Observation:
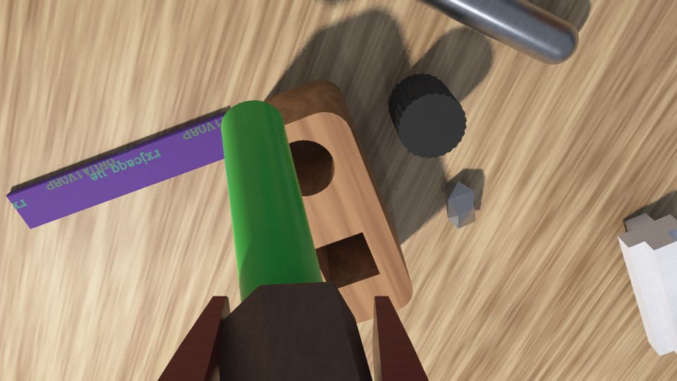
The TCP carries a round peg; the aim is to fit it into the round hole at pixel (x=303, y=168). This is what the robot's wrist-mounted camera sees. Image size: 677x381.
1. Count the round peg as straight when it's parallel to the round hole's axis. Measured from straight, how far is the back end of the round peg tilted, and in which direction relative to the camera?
15°, away from the camera

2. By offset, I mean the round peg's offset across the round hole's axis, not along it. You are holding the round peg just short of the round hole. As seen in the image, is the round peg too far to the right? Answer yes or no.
No

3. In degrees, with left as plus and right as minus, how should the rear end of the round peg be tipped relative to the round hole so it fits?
+11°

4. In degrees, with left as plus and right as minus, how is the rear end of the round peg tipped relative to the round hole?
-11°

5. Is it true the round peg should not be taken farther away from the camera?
No

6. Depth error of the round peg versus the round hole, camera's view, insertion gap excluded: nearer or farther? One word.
nearer
